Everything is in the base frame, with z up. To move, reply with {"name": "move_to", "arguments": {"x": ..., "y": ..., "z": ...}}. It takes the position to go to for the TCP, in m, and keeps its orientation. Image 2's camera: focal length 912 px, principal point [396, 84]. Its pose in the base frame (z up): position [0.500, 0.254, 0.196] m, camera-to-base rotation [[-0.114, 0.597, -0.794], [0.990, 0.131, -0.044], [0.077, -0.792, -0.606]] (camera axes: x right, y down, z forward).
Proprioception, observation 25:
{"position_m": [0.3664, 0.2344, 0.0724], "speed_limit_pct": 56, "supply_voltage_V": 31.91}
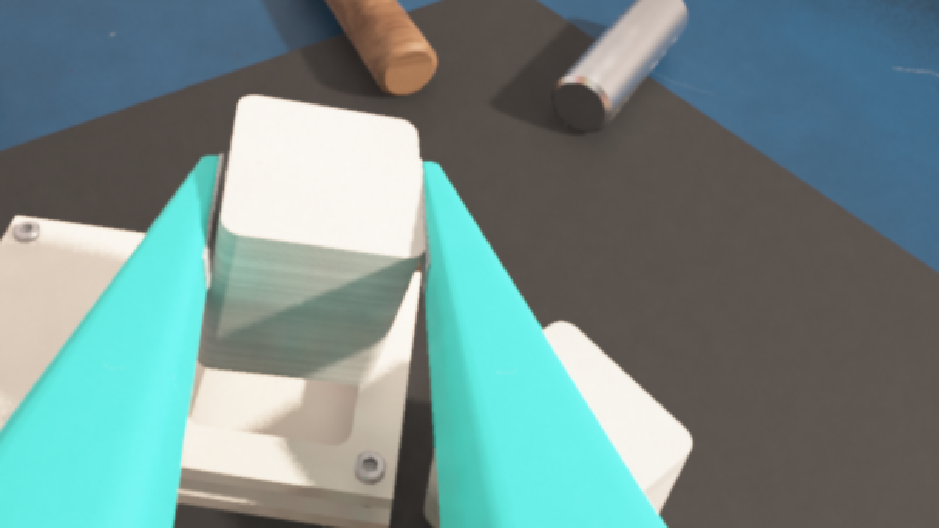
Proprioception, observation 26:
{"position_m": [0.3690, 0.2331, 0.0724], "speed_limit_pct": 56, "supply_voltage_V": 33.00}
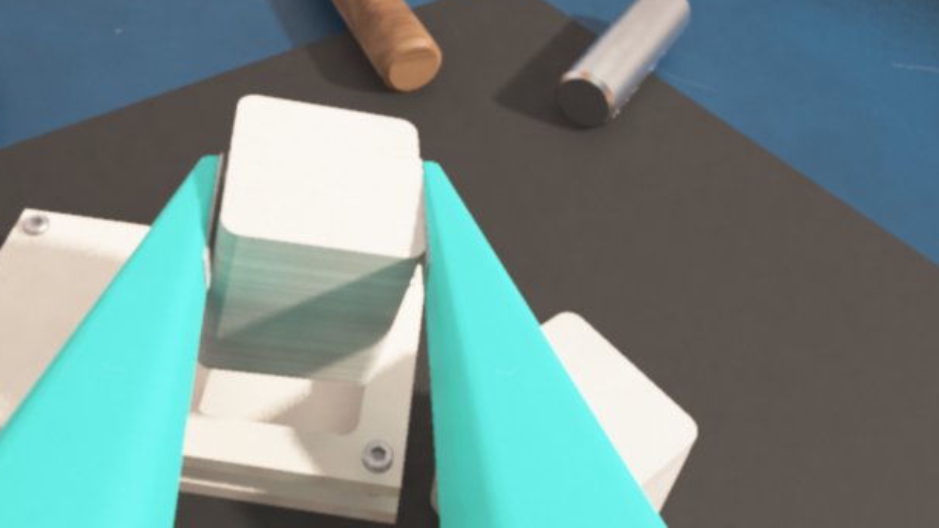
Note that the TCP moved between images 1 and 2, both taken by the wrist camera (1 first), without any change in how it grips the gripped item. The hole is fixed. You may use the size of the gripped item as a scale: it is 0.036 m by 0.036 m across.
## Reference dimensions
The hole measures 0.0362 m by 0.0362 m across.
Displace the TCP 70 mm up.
{"name": "move_to", "arguments": {"x": 0.3690, "y": 0.2331, "z": 0.1424}}

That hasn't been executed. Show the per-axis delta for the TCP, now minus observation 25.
[0.0026, -0.0013, 0.0000]
